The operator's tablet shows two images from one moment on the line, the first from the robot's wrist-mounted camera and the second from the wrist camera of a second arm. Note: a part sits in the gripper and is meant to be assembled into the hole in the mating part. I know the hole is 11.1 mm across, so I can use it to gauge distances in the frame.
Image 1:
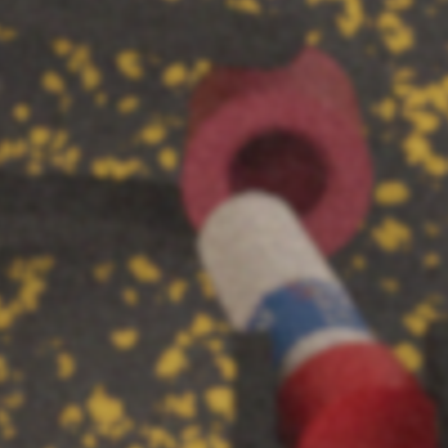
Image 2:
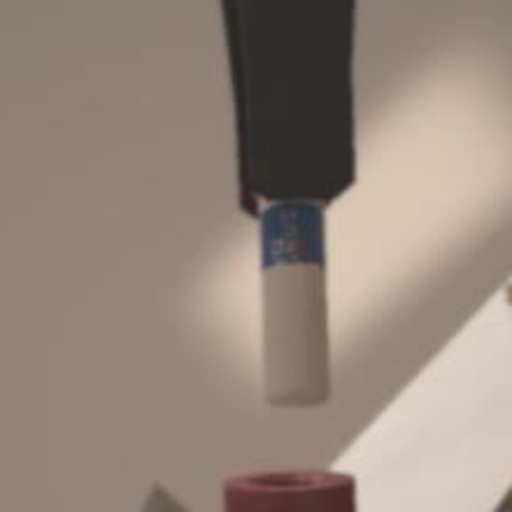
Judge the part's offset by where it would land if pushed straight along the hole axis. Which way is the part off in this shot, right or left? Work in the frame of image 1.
It's off to the left.
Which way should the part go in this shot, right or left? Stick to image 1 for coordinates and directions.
It should go right.
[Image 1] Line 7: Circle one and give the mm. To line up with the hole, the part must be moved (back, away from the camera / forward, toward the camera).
Forward, toward the camera, 1 mm
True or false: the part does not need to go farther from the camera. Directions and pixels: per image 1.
True
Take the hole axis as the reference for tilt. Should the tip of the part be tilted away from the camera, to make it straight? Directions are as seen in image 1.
Yes
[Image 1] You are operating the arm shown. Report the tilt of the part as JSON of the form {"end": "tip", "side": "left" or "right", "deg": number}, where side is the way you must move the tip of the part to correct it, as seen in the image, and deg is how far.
{"end": "tip", "side": "right", "deg": 13.8}
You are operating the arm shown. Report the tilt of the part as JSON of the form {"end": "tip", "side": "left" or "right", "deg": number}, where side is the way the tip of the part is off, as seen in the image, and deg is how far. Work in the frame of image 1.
{"end": "tip", "side": "left", "deg": 13.8}
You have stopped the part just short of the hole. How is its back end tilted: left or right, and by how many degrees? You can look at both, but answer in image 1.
Right, 13.8°
